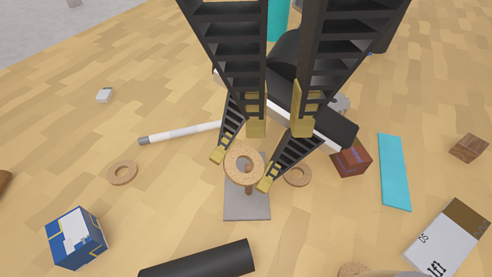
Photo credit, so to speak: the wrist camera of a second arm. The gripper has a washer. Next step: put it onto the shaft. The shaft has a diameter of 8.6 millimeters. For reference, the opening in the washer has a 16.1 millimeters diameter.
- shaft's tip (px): x=248, y=165
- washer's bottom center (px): x=242, y=166
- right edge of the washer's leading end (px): x=262, y=168
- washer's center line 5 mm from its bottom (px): x=244, y=164
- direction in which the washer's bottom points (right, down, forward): [-0.32, 0.46, 0.83]
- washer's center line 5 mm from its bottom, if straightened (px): x=242, y=162
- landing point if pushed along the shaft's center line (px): x=243, y=176
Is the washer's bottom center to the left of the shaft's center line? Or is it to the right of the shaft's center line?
left
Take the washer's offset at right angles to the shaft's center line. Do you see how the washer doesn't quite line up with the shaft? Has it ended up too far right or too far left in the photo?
It's ended up too far left.
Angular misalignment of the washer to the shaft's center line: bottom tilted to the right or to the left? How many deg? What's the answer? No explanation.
18.9° left
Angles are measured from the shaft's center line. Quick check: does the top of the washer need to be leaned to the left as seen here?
Yes.
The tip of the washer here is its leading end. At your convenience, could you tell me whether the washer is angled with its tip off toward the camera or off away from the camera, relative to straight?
Away
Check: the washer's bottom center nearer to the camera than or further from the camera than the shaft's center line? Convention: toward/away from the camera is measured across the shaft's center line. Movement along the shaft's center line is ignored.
nearer
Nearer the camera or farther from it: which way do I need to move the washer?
Farther from it.
